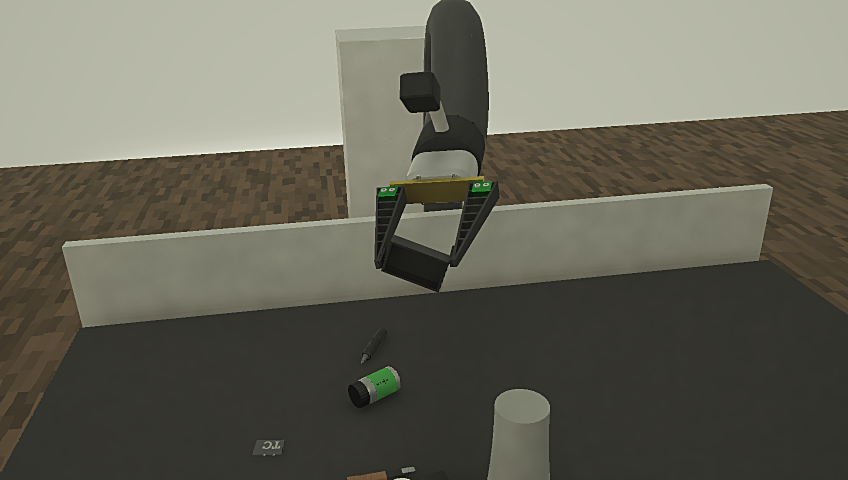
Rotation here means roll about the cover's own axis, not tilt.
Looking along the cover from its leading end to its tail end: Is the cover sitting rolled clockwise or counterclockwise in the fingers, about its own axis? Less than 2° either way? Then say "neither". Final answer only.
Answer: clockwise

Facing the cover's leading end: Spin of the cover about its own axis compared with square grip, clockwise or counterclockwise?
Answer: clockwise
